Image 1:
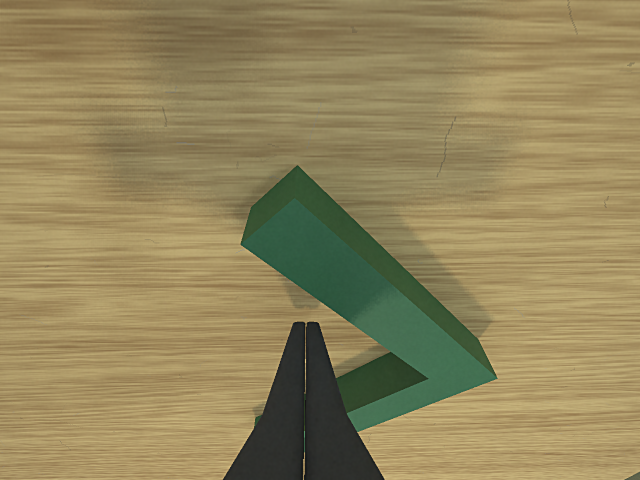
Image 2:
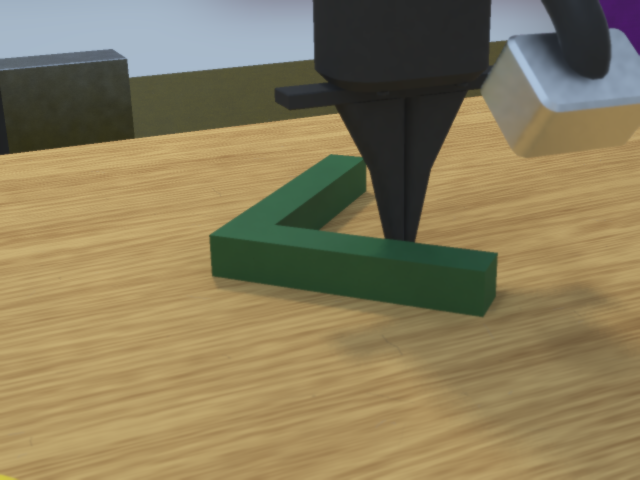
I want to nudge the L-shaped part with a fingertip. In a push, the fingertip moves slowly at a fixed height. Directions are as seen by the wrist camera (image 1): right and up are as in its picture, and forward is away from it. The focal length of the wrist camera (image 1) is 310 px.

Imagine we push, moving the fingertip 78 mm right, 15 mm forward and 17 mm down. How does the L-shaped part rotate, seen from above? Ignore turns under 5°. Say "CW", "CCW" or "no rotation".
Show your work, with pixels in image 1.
The push goes from (305, 329) to (487, 358).
In image 1, it goes mostly right.
The center of mass is at (360, 364).
The push's line passes above the center of mass.
Pushing right, above the center of mass, turns it clockwise.
Answer: CW
